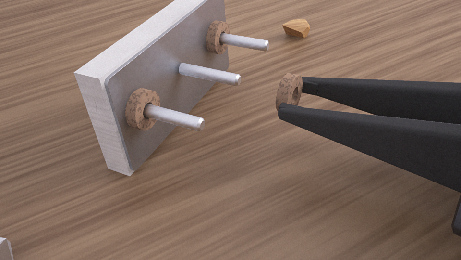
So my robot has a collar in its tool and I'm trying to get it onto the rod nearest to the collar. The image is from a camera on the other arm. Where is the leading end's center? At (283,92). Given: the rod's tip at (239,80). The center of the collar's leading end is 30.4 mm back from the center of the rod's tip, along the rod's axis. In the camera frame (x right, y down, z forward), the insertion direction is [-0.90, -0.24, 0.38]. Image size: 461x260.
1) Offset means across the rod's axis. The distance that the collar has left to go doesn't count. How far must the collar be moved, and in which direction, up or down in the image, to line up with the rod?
1.3 mm up
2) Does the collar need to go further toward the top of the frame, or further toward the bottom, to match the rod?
Further toward the top
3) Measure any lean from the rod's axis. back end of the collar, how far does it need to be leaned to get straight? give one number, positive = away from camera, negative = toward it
+3°
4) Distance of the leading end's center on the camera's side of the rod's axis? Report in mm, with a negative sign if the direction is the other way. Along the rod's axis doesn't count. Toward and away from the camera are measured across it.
-1.1
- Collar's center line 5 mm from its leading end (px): (291,94)
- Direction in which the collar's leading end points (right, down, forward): [-0.87, -0.27, 0.42]
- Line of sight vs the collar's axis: 71 degrees
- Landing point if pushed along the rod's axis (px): (239,82)
